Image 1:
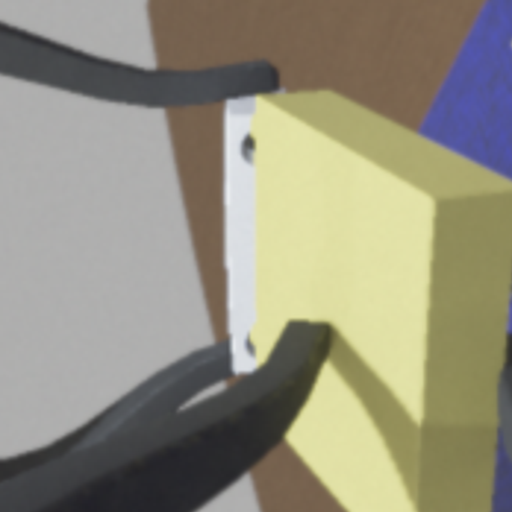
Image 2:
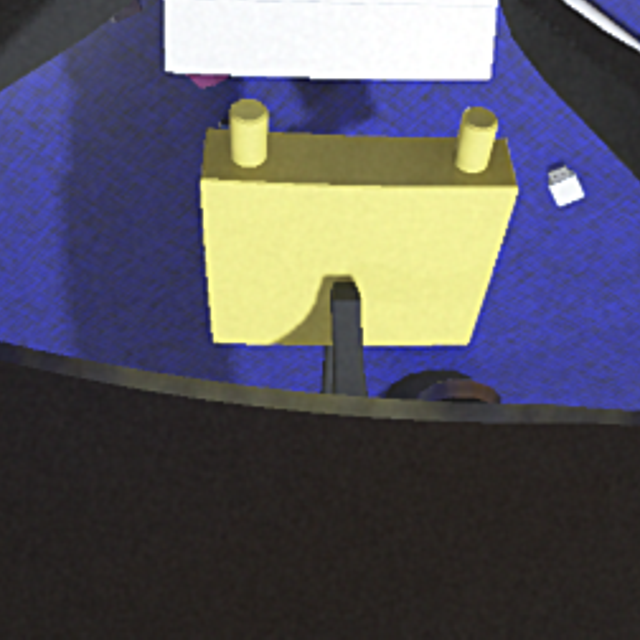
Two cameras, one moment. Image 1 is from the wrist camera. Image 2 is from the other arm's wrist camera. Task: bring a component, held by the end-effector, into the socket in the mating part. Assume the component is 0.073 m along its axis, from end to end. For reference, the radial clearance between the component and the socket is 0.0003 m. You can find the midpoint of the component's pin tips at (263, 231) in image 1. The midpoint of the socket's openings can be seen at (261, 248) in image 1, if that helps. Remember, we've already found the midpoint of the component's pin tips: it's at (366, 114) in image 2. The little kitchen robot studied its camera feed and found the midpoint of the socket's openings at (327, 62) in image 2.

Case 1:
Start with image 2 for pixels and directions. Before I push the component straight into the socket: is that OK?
Not yet. Tilt the component's rear end 3 degrees to the right and 19 degrees nearer to the camera, pivoting on its leading end. Move the component 7.3 mm to the left. Then push it straight in.
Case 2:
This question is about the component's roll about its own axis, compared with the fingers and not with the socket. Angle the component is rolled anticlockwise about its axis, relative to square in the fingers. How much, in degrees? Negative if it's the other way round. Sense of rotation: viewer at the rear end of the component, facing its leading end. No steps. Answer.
-2
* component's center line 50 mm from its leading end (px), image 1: (382, 332)
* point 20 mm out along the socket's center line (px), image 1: (266, 283)
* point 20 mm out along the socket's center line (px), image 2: (325, 159)
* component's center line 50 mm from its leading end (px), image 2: (346, 269)
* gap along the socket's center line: 10.4 mm
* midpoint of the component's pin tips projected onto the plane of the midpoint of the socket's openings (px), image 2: (368, 63)
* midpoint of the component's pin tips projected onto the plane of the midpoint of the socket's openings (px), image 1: (261, 215)
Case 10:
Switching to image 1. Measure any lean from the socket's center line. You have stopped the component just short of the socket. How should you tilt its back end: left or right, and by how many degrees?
Left, 18°
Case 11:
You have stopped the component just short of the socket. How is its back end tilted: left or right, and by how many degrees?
Right, 18°
